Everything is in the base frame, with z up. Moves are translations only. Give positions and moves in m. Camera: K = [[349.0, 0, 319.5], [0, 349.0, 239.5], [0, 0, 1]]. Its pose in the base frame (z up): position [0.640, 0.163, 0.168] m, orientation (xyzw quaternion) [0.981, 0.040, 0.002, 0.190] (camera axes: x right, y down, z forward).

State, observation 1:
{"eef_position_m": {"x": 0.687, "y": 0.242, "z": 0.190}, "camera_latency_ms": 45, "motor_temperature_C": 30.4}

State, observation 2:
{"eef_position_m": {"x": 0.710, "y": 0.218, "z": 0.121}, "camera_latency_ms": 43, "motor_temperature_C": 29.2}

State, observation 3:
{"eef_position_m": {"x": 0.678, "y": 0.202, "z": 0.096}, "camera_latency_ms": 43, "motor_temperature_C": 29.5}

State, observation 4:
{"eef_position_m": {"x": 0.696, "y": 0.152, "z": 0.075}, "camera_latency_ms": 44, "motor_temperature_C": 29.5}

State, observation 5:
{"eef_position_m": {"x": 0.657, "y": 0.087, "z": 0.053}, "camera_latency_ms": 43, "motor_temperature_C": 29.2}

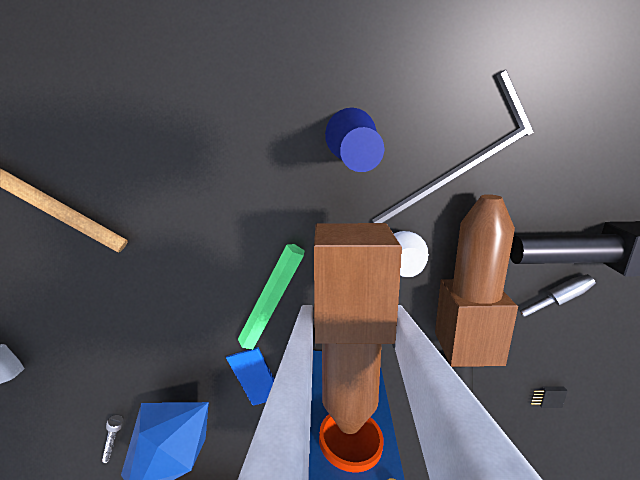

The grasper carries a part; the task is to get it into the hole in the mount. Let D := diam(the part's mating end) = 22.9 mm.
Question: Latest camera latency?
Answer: 43 ms

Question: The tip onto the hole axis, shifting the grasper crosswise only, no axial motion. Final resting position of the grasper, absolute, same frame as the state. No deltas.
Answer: {"x": 0.659, "y": 0.087, "z": 0.052}

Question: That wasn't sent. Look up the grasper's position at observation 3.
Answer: {"x": 0.678, "y": 0.202, "z": 0.096}

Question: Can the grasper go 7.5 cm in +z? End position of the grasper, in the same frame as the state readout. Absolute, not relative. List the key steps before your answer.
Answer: Now at {"x": 0.657, "y": 0.087, "z": 0.053}
Move by {"x": 0.000, "y": 0.000, "z": 0.075}
x: 0.657 + 0.000 = 0.657
y: 0.087 + 0.000 = 0.087
z: 0.053 + 0.075 = 0.128
So: {"x": 0.657, "y": 0.087, "z": 0.128}
